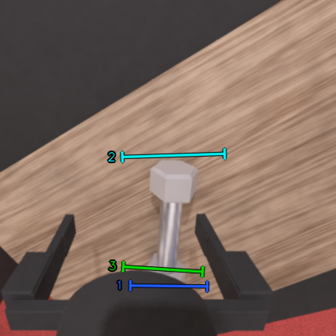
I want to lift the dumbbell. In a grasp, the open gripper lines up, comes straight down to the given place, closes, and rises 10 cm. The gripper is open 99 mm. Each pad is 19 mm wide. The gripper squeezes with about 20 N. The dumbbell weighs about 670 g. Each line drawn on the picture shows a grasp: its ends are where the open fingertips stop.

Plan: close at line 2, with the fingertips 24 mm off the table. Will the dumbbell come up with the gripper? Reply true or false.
false
